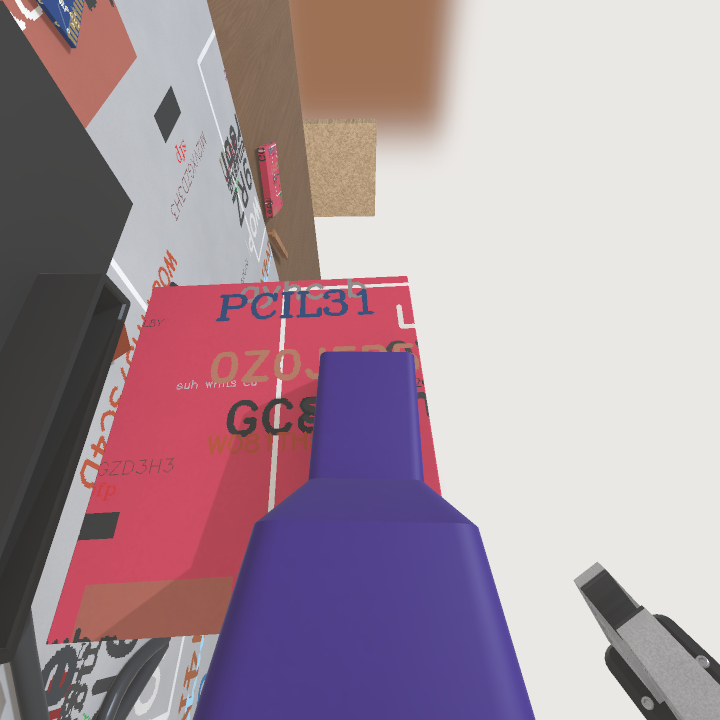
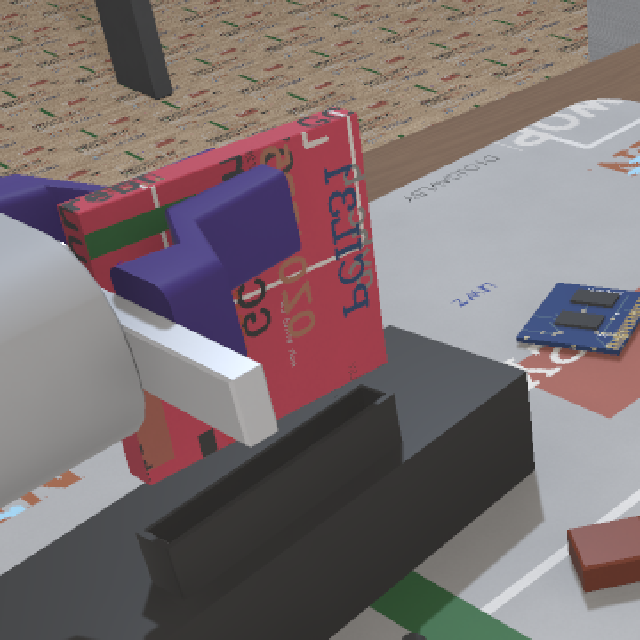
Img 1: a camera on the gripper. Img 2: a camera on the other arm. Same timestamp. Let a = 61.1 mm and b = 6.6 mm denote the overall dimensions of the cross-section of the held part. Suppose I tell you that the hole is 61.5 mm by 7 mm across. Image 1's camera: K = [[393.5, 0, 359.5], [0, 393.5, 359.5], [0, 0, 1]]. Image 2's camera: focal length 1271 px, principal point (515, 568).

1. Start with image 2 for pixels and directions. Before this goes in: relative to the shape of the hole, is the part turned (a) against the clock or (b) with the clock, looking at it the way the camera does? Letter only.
b
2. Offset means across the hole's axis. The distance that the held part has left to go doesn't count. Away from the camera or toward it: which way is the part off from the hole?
away
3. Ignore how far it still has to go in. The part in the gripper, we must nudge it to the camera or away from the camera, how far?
To the camera, 0.8 mm.
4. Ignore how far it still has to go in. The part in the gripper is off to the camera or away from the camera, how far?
Away from the camera, 0.8 mm.
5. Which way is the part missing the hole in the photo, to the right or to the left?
It's missing it to the right.
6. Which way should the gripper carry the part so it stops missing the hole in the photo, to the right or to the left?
It should carry it to the left.
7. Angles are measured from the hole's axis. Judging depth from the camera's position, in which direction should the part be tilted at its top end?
Toward the camera's position
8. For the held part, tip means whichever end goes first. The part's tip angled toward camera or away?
toward
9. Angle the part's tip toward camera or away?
away
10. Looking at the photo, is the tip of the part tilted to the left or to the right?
To the left.
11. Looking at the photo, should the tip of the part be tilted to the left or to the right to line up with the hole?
To the right.
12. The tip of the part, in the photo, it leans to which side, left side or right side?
left
